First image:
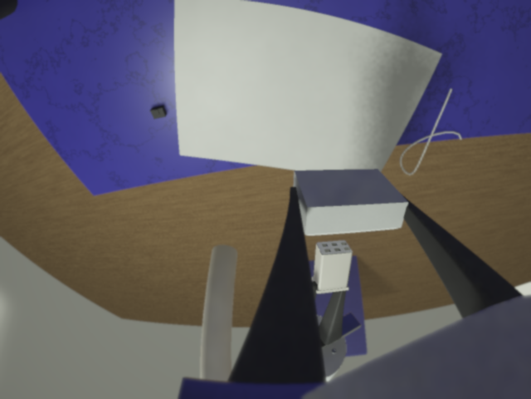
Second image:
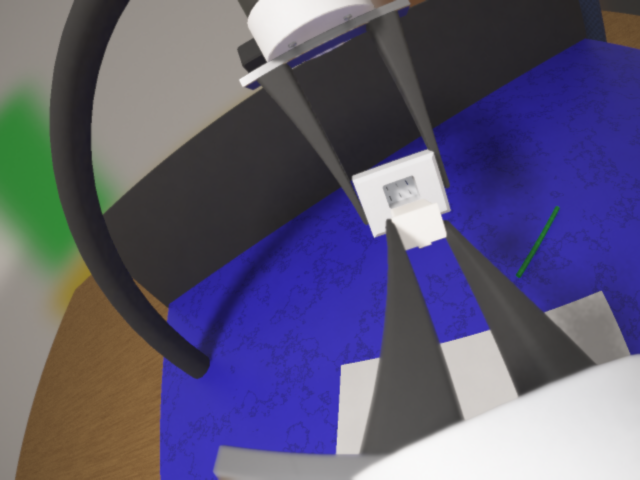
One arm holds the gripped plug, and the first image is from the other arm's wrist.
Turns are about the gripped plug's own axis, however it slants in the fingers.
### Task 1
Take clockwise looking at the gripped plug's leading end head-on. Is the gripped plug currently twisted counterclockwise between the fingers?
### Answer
No
